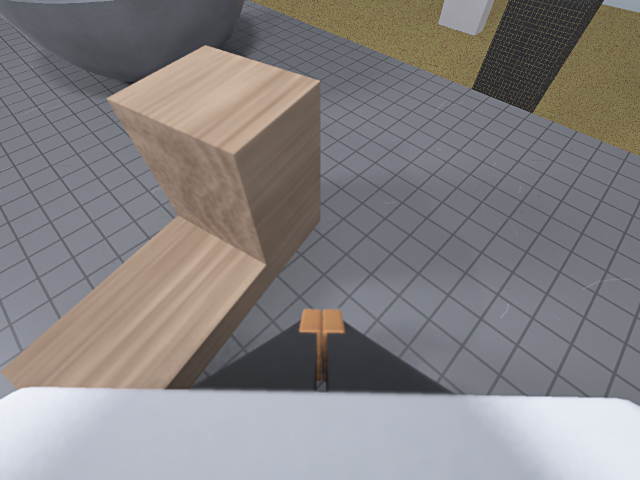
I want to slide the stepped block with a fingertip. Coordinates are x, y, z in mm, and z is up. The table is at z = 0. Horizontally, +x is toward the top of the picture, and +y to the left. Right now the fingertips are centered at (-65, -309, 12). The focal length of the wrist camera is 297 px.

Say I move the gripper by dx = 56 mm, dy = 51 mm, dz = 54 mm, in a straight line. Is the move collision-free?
No

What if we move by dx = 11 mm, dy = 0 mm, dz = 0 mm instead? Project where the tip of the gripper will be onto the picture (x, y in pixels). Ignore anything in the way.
(321, 303)
